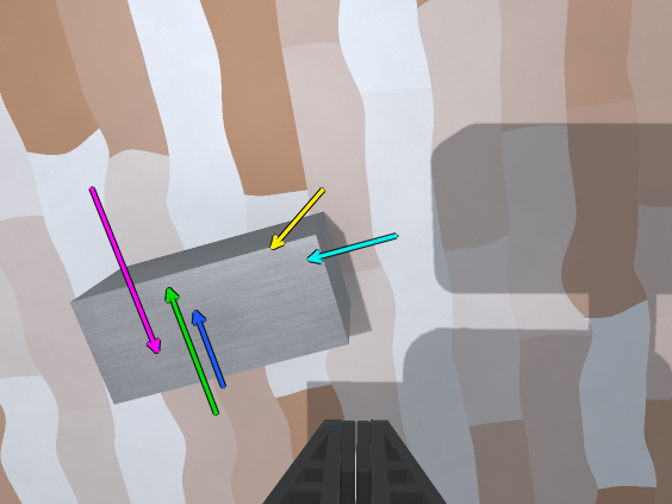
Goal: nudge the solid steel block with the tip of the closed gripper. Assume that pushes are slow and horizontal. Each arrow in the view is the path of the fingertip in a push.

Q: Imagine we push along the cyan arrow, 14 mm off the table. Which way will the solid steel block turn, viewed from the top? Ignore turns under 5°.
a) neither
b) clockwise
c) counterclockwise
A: a
